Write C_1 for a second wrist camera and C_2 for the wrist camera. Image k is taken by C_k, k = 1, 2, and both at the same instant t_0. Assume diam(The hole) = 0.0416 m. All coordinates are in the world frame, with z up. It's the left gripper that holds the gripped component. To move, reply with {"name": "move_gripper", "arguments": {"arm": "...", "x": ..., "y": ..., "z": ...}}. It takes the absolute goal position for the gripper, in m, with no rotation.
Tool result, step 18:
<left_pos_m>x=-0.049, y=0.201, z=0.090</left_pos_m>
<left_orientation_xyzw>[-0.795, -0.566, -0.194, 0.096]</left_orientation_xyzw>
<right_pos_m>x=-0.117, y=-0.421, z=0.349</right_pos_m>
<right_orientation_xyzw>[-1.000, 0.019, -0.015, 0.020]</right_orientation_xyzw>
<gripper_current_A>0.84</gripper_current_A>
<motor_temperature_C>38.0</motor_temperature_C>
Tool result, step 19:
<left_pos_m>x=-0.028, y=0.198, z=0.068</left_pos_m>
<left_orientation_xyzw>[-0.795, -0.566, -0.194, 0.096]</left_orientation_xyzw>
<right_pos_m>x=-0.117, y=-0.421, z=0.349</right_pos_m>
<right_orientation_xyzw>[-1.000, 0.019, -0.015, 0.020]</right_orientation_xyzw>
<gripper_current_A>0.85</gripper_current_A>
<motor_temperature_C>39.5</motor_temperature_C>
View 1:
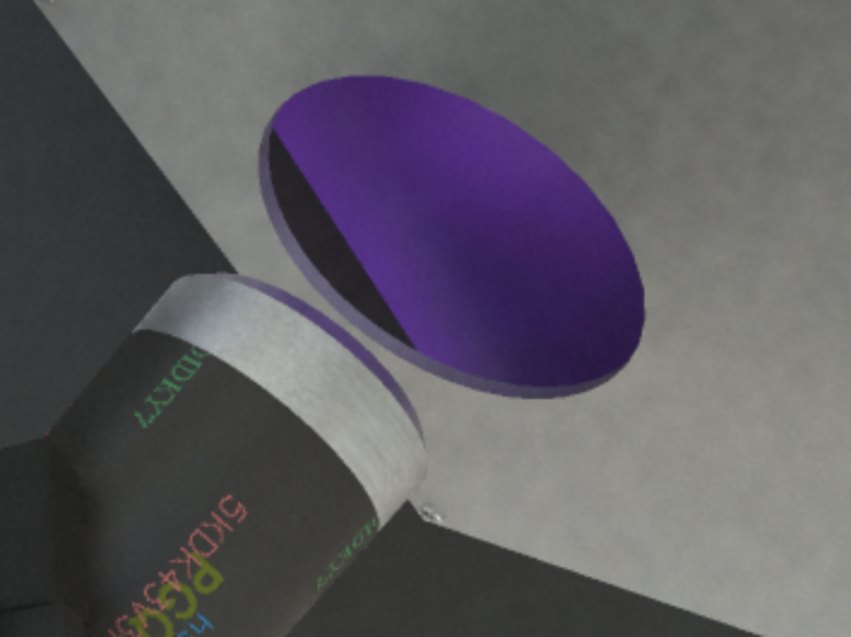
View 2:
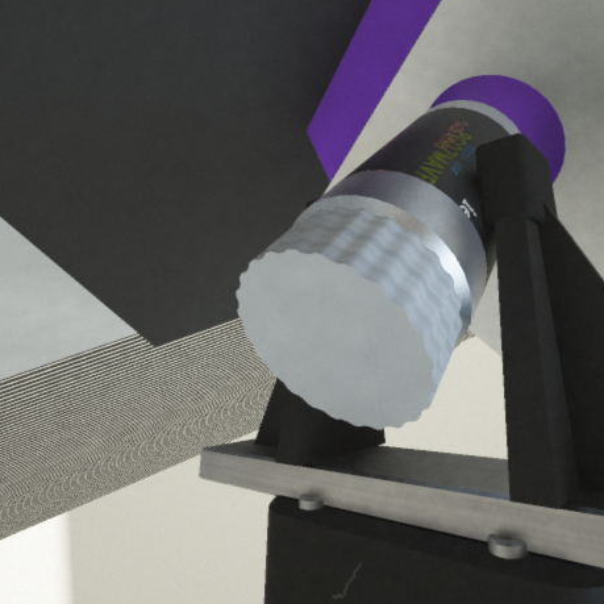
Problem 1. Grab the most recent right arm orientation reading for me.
[-1.000, 0.019, -0.015, 0.020]
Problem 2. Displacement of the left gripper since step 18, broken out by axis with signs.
x=0.021, y=-0.003, z=-0.022
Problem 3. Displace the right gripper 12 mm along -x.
{"name": "move_gripper", "arguments": {"arm": "right", "x": -0.129, "y": -0.421, "z": 0.349}}
